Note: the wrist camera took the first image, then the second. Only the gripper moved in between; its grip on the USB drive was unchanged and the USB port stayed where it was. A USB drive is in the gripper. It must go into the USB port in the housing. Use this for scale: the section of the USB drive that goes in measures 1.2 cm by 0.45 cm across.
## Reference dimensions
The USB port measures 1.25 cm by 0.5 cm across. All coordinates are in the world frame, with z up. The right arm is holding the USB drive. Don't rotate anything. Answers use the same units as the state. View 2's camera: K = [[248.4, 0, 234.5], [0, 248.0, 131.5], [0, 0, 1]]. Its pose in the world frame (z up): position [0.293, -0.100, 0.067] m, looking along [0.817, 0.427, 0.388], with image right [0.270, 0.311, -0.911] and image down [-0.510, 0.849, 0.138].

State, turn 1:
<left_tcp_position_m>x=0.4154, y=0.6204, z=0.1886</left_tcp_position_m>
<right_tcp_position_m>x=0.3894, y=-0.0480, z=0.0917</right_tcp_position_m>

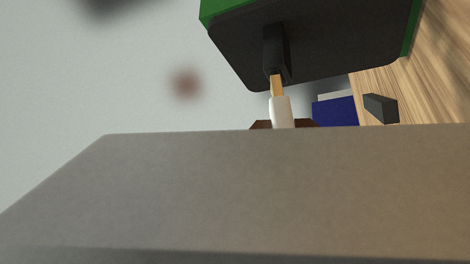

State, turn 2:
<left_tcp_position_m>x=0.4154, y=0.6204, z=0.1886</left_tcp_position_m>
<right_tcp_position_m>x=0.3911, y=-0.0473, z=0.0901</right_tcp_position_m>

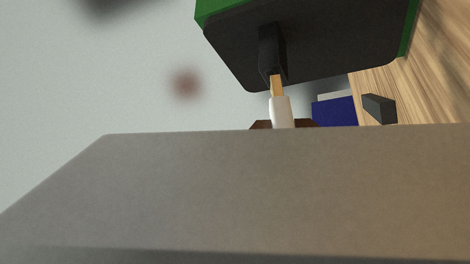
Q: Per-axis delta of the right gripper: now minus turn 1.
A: x=0.0017, y=0.0007, z=-0.0016
